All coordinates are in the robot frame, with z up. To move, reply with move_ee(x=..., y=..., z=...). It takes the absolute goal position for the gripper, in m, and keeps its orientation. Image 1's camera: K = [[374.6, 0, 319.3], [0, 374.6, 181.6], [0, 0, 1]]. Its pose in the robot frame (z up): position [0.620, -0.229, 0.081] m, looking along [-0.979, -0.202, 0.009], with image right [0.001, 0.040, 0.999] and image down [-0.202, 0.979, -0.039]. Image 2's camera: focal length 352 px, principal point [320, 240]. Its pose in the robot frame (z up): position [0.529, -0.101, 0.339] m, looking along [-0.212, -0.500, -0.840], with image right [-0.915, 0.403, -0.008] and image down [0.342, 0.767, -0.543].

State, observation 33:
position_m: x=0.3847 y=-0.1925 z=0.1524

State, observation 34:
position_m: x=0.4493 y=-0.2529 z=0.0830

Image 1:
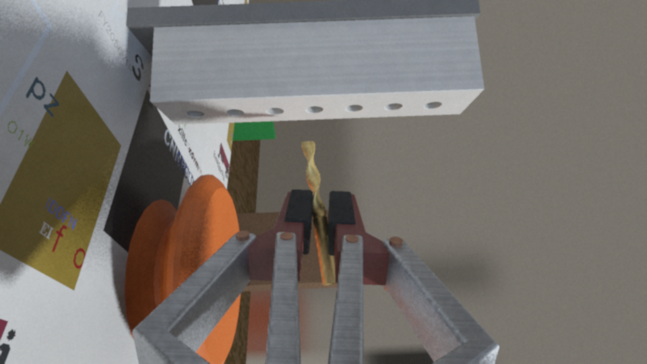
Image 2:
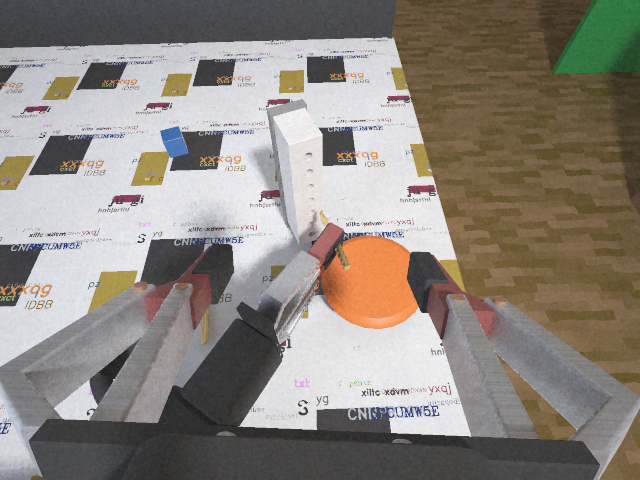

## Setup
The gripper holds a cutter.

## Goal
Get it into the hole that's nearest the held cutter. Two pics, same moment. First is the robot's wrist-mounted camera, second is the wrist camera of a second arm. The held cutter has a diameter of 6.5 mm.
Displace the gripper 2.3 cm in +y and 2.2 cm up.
move_ee(x=0.4493, y=-0.2299, z=0.1050)

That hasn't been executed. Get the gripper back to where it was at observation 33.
move_ee(x=0.3847, y=-0.1925, z=0.1524)
